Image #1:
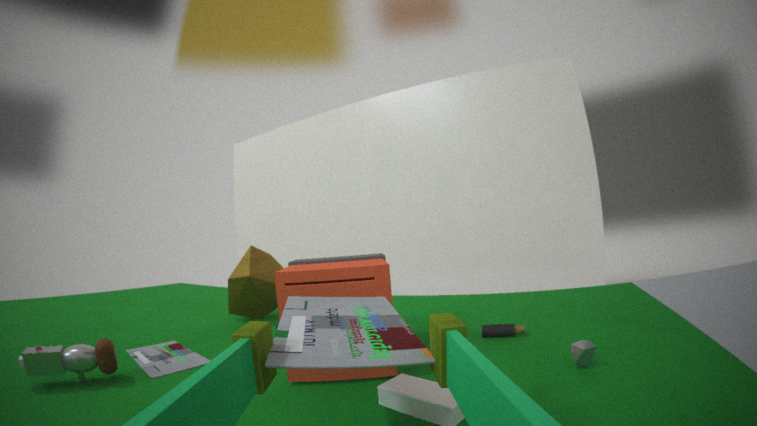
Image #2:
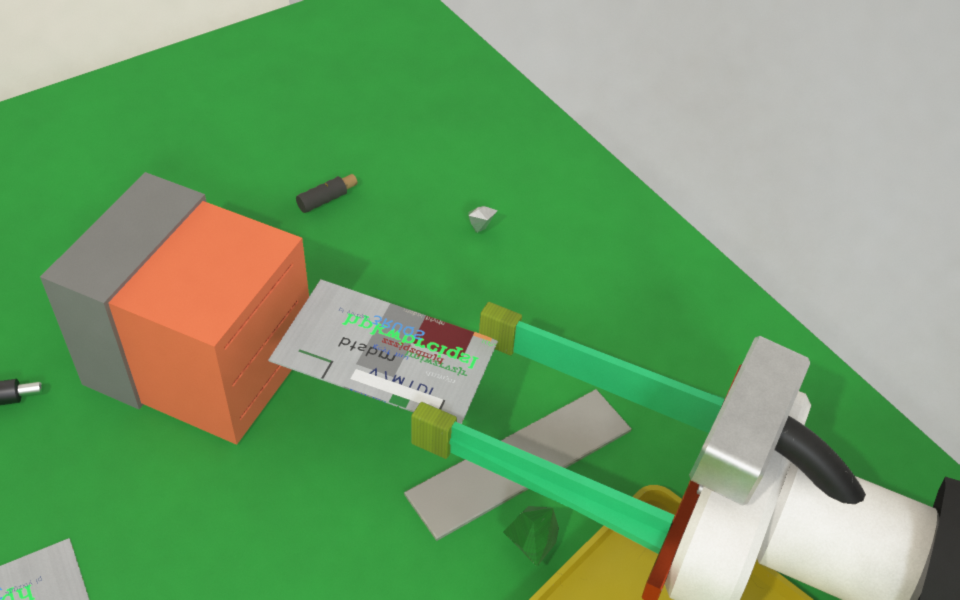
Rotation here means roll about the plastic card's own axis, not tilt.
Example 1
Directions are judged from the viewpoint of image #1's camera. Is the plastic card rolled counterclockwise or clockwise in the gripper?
clockwise
